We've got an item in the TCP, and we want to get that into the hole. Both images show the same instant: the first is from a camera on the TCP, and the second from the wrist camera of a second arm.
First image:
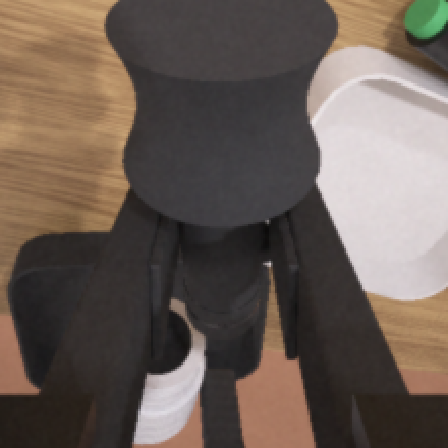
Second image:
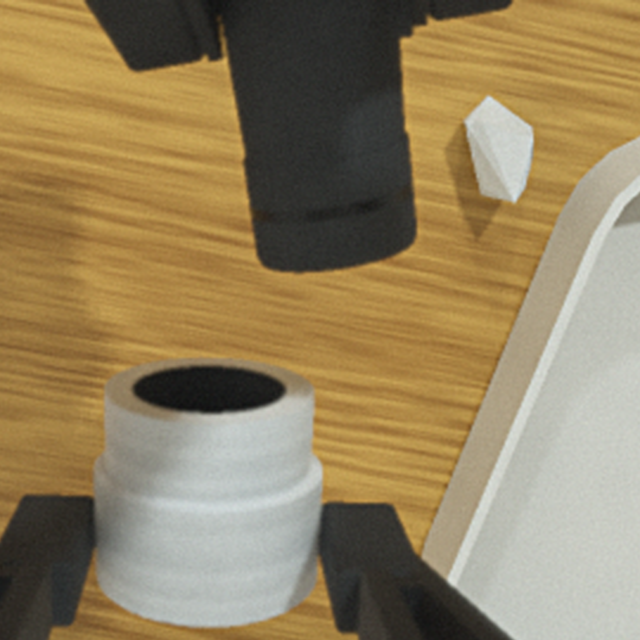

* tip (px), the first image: [222, 306]
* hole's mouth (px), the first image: [157, 338]
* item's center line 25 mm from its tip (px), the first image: [222, 239]
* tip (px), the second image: [337, 250]
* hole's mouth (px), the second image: [209, 388]
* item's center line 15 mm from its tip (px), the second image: [320, 112]
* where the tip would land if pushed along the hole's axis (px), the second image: [328, 394]
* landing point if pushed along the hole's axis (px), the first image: [211, 345]
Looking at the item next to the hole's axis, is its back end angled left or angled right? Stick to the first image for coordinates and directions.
left
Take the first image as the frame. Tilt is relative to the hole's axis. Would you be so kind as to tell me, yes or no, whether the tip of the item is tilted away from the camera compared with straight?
Yes
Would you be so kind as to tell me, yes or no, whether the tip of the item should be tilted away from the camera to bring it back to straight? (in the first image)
No
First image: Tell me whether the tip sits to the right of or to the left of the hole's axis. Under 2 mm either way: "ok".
right
